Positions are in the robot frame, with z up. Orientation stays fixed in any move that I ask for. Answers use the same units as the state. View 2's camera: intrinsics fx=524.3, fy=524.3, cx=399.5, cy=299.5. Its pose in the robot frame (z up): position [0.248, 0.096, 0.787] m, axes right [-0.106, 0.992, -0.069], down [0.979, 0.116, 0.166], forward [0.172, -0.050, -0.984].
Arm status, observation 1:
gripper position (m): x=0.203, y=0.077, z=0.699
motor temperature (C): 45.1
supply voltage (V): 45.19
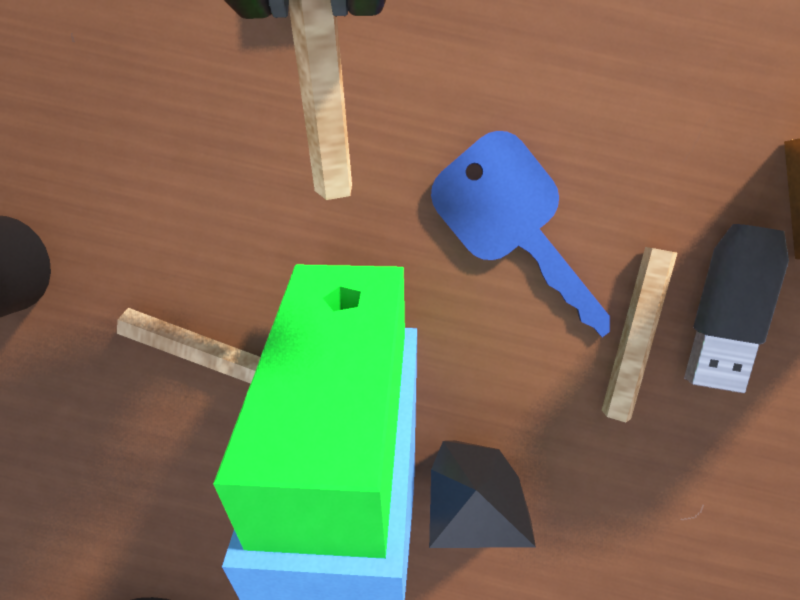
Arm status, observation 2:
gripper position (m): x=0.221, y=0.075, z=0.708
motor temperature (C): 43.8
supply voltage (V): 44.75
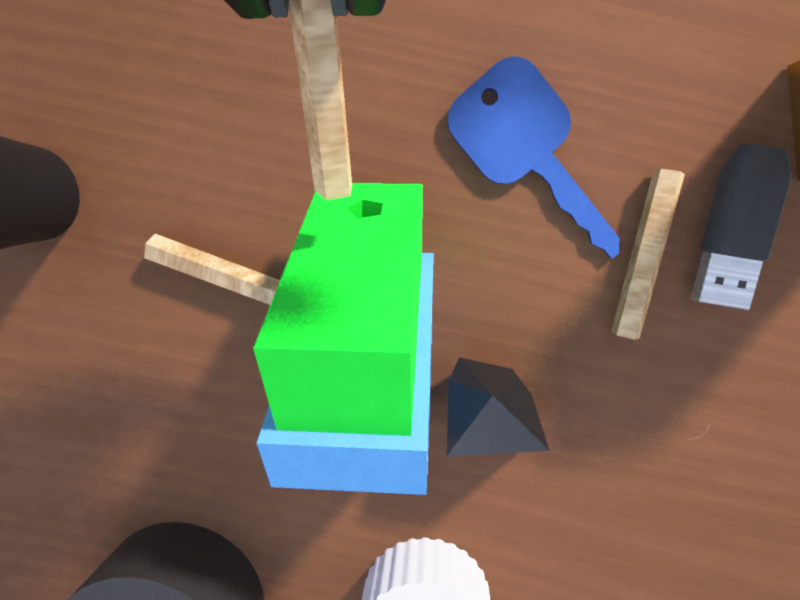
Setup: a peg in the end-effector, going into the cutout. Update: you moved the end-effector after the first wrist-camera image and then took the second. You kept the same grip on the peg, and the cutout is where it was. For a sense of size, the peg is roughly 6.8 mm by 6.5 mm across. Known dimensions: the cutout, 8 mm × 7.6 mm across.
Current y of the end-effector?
0.075 m
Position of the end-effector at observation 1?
x=0.203, y=0.077, z=0.699
